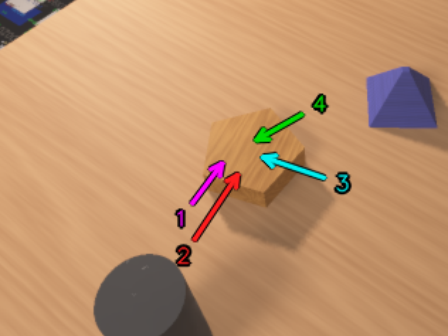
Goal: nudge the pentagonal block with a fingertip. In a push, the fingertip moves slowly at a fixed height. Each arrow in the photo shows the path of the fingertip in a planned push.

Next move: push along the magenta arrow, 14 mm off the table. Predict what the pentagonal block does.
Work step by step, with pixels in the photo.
The push goes from (192, 203) to (222, 163).
In the photo, it goes mostly up.
The center of mass is at (252, 155).
The push's line passes left of the center of mass.
Pushing up, left of the center of mass, turns it clockwise.
Answer: It slides, and turns clockwise by about 15° (seen from above).
